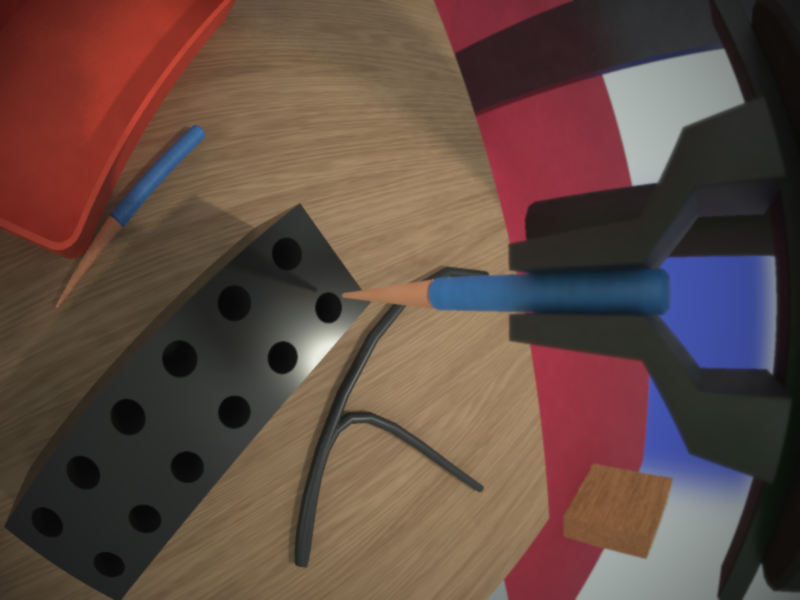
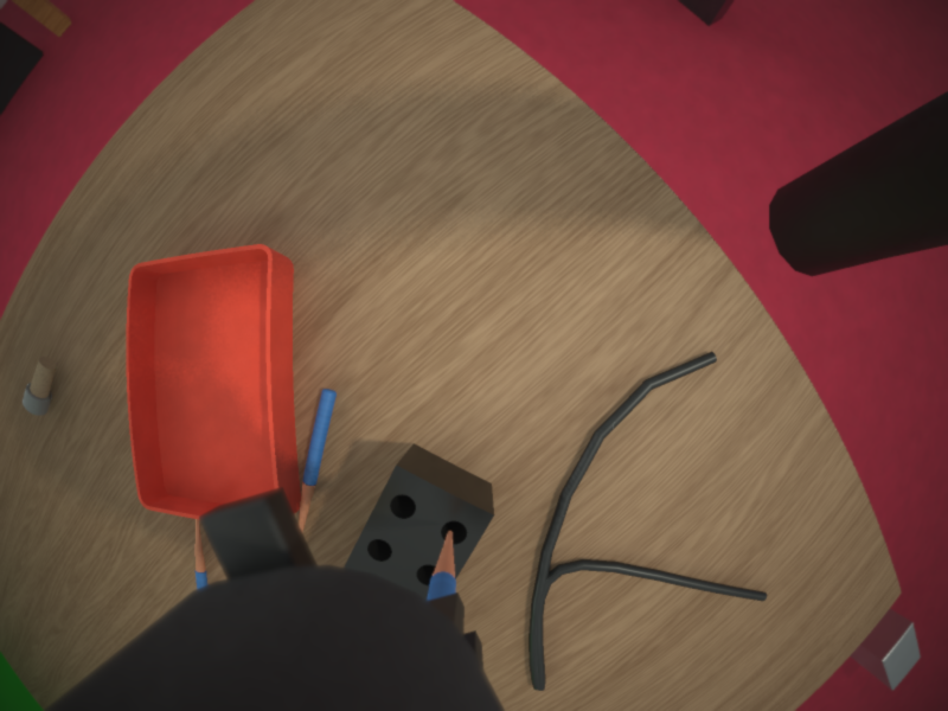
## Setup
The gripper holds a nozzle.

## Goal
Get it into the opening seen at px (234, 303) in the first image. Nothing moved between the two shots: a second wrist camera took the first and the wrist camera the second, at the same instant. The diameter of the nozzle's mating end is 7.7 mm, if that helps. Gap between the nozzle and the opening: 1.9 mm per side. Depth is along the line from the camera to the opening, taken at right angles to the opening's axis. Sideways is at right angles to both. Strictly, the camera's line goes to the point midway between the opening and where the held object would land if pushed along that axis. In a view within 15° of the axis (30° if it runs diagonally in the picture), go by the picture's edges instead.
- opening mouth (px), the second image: (379, 550)
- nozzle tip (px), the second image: (450, 532)
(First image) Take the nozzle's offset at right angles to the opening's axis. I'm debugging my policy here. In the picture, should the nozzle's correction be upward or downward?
Downward
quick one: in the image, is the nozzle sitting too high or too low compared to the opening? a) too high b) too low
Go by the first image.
a
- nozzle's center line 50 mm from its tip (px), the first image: (459, 293)
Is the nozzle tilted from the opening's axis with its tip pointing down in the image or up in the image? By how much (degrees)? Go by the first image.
0°
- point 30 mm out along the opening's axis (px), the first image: (266, 303)
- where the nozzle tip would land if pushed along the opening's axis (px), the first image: (329, 295)
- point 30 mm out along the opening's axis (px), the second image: (363, 581)
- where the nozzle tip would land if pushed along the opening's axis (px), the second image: (451, 523)
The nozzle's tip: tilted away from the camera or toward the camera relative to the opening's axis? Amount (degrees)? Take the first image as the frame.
toward, 1°
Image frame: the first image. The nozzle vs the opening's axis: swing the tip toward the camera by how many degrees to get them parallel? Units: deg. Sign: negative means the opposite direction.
-1
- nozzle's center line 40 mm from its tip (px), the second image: (444, 577)
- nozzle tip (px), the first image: (344, 295)
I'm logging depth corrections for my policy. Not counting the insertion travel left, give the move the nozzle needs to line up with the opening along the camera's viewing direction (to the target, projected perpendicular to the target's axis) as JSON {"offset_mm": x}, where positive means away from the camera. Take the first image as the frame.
{"offset_mm": -36.2}
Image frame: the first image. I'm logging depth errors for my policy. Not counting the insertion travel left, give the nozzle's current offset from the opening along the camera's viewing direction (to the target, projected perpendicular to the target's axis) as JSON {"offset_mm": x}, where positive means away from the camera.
{"offset_mm": 36.2}
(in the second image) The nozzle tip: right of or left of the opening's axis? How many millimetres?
right, 25.8 mm
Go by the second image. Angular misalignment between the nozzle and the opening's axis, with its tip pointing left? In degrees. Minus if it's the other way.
1
